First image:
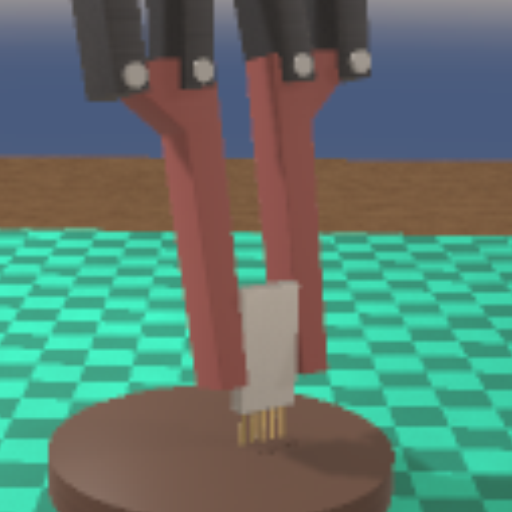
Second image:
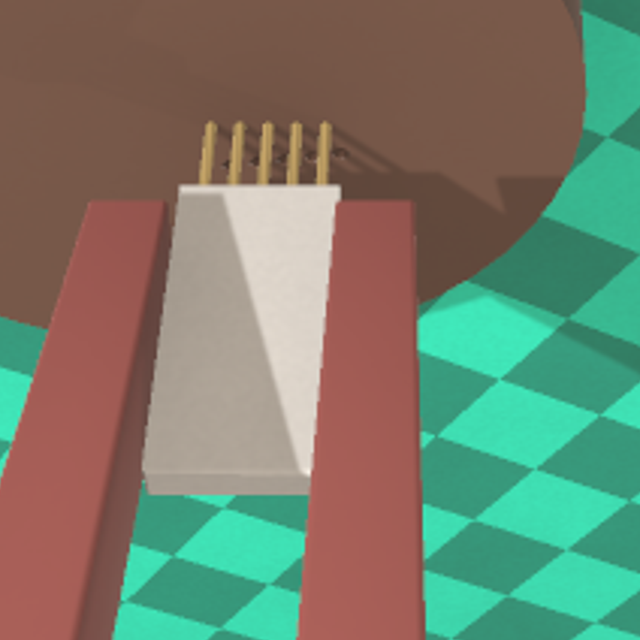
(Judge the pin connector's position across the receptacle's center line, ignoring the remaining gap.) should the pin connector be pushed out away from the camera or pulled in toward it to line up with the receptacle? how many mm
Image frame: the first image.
pulled in toward the camera, 3.4 mm

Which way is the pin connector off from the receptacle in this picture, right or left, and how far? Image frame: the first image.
Left, 3.8 mm

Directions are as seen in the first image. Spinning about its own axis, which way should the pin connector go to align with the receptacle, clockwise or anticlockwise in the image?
It should go anticlockwise.

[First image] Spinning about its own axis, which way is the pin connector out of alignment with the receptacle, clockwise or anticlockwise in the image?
It's out clockwise.
